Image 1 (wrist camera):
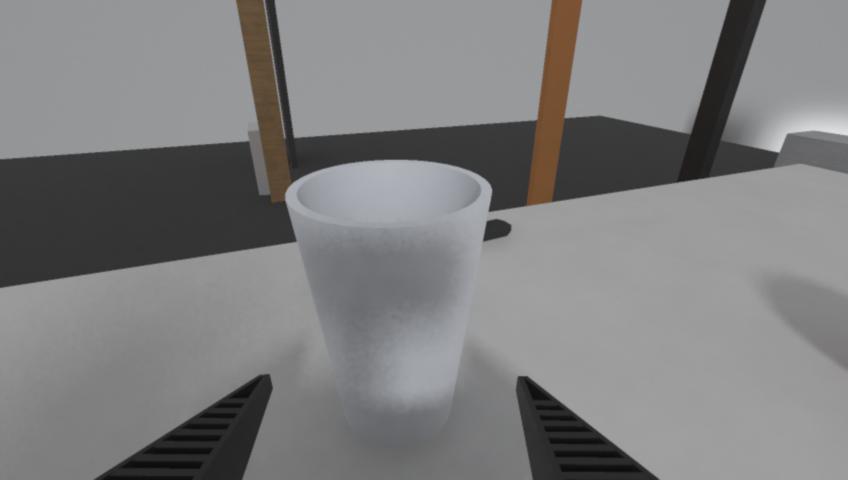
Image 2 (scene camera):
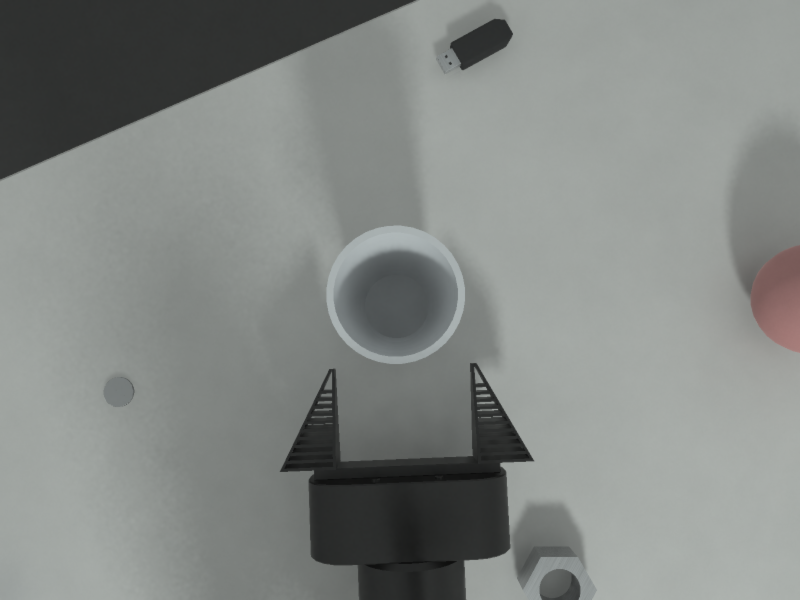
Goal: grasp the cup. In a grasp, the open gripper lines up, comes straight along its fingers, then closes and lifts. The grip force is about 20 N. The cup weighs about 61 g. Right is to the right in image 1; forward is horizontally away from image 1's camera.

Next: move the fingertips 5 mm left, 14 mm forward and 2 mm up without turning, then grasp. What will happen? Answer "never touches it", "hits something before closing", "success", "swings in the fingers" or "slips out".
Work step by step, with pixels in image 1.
Open fingertips: (270, 347) and (494, 348)
Their height above the table: 51 mm
Way in: clear.
The fingers overlap it by 6 mm from their tips.
They meet a corner or a slope.
That's too steep for friction to hold.
Answer: slips out

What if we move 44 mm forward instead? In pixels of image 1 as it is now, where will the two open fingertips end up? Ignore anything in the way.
(307, 300) and (494, 301)

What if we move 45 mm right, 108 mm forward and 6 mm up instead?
(418, 223) and (559, 224)

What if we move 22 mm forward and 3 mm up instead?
(291, 329) and (504, 330)
